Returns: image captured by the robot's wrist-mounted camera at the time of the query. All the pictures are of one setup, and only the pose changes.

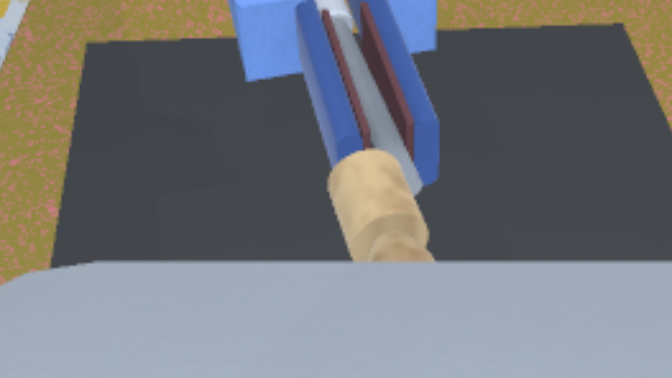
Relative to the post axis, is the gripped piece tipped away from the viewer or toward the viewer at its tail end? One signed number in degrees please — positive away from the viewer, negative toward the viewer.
-5

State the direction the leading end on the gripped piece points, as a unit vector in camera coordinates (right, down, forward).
[-0.32, -0.61, 0.73]

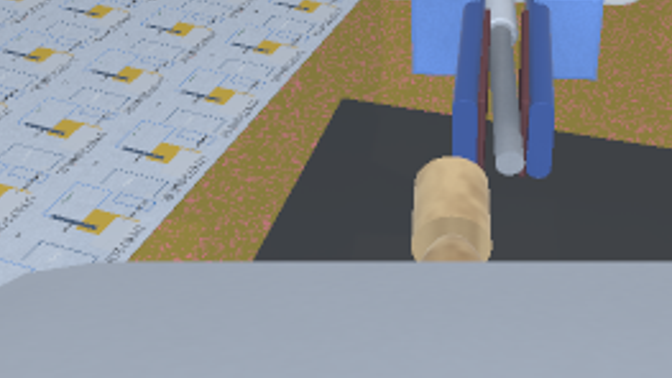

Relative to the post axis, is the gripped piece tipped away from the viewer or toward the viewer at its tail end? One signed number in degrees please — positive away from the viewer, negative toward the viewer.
0

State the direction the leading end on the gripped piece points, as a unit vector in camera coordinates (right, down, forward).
[0.00, -0.57, 0.82]

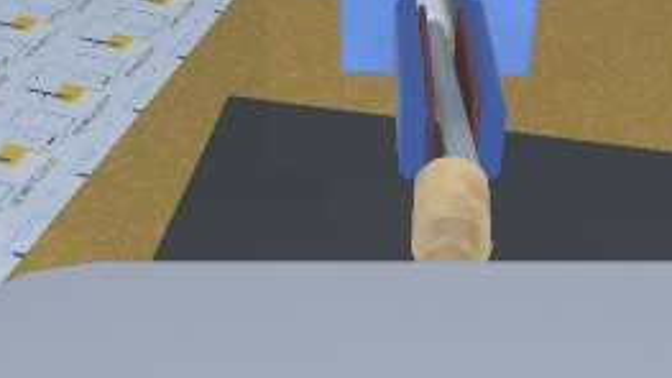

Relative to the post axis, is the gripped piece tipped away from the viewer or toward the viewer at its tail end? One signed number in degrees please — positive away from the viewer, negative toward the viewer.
-2

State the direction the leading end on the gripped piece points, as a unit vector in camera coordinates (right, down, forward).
[0.00, -0.57, 0.82]

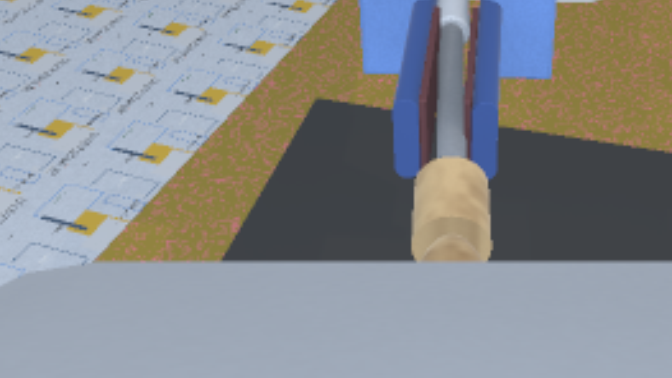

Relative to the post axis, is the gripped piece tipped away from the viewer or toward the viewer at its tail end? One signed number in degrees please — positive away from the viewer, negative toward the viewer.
0

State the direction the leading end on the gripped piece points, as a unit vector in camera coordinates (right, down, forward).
[0.00, -0.57, 0.82]

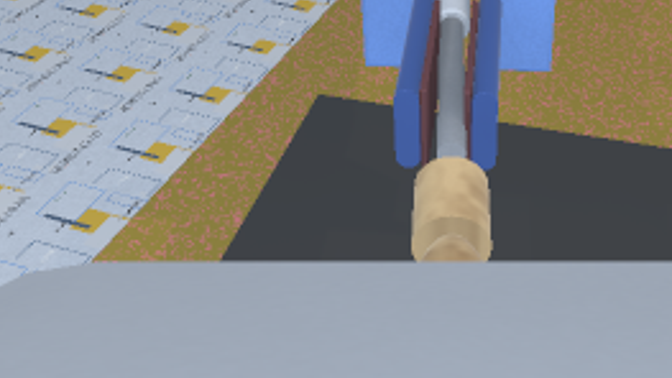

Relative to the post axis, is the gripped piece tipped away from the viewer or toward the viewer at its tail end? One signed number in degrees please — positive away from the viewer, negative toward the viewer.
0

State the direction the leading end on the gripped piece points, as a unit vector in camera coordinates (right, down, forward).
[0.00, -0.57, 0.82]
